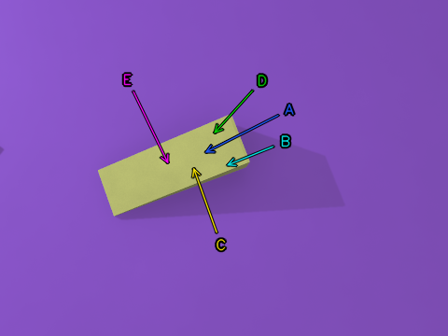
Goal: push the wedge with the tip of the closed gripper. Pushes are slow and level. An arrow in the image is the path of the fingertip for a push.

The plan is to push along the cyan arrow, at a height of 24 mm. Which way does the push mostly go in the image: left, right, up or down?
left

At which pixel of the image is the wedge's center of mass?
(190, 160)

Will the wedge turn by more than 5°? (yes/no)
yes
